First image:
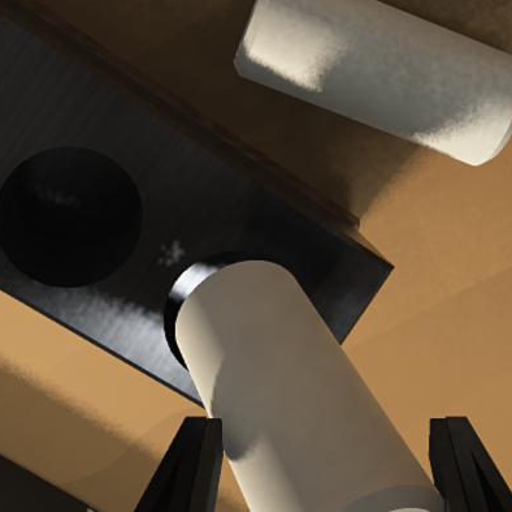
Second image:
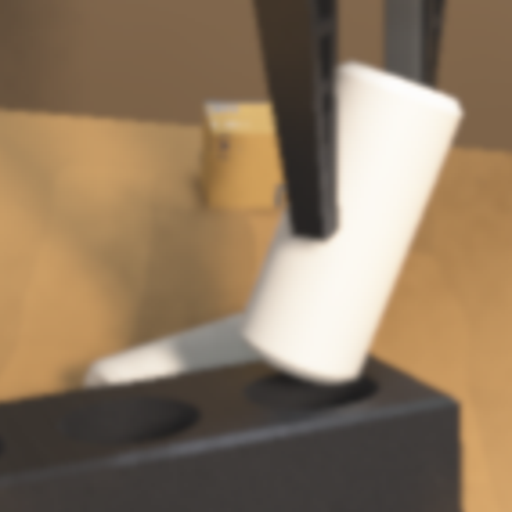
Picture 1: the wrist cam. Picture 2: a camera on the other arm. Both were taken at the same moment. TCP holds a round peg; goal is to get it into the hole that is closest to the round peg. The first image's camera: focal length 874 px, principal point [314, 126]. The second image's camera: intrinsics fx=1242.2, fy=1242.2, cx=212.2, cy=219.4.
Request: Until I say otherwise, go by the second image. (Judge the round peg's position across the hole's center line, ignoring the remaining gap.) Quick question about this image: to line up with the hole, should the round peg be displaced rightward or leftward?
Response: It should be displaced rightward.
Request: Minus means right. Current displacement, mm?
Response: 2.9 mm
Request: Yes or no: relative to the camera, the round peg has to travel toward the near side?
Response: Yes
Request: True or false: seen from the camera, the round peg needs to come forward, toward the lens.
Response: True
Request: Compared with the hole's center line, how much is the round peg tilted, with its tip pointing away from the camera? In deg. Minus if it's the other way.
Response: -1
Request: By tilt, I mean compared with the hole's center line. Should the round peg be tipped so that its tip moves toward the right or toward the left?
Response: Its tip should move toward the right.
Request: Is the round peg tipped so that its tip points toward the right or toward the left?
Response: Its tip points toward the left.
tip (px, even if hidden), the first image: [236, 310]
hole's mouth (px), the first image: [232, 318]
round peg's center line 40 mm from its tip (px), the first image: [324, 469]
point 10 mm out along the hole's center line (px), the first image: [238, 336]
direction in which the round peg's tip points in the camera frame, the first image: [-0.40, -0.43, 0.81]
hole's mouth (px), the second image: [310, 388]
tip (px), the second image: [294, 358]
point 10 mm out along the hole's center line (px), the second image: [308, 339]
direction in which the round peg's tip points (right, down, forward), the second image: [-0.34, 0.93, 0.16]
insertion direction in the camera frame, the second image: [0.06, 0.98, 0.17]
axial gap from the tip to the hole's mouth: 5.6 mm
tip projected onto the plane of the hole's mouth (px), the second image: [295, 386]
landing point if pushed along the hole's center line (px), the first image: [233, 300]
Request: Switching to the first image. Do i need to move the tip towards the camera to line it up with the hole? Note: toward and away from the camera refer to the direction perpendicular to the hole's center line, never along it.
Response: no
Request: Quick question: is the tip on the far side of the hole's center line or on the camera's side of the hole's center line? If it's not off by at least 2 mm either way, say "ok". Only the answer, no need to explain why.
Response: camera's side
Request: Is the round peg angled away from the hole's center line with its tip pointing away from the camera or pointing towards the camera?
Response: towards
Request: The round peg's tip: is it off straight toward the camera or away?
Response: Toward, by 22°.
